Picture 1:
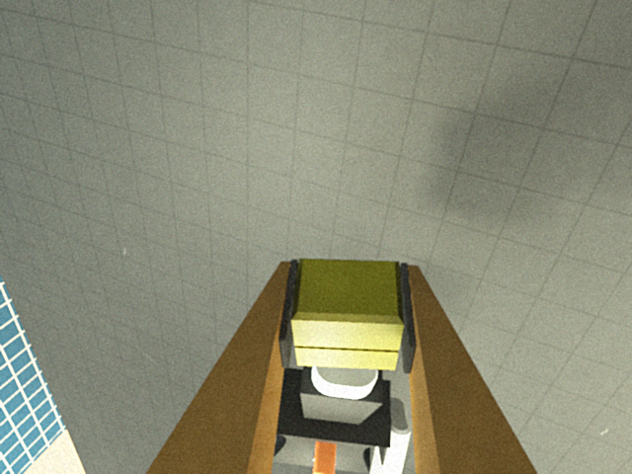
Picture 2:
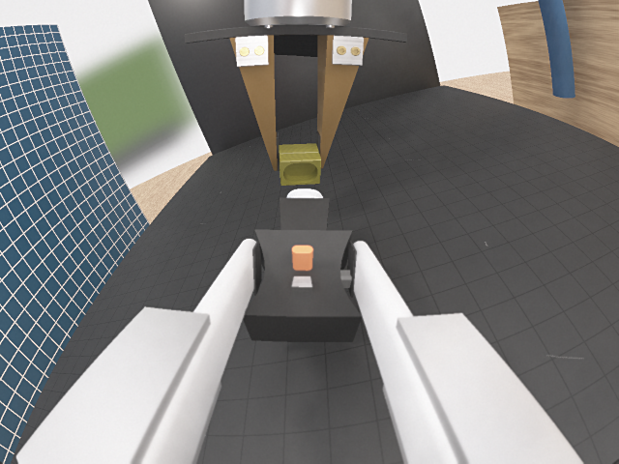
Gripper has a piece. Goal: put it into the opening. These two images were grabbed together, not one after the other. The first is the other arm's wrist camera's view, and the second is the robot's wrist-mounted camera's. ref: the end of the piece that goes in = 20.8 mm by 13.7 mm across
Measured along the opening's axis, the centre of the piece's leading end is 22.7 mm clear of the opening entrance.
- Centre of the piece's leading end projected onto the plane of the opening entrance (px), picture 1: (347, 329)
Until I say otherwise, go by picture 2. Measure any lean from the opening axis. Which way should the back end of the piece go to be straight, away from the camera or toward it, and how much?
Toward the camera, 1.9 degrees.
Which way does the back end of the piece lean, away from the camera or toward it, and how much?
Away from the camera, 1.9 degrees.
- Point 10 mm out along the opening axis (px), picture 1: (346, 354)
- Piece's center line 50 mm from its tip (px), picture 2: (303, 268)
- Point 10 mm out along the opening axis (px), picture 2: (302, 182)
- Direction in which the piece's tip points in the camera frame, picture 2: [0.01, -0.73, 0.68]
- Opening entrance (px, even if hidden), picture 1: (346, 337)
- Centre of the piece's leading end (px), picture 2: (304, 197)
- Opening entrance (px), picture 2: (300, 173)
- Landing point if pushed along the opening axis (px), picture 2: (300, 176)
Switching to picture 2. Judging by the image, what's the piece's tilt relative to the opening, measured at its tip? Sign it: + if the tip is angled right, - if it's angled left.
7.6°
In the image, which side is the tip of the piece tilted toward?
Right
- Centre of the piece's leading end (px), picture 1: (346, 366)
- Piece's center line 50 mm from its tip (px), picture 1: (329, 415)
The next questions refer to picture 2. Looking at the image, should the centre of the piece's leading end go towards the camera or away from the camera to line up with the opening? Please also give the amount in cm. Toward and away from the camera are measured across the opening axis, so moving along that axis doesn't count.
Towards, 0.25 cm
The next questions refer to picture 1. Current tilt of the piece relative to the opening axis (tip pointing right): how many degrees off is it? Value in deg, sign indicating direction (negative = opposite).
7.2
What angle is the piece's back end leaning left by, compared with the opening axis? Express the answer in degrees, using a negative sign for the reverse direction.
7.2
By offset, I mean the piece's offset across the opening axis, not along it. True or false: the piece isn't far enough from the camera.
False
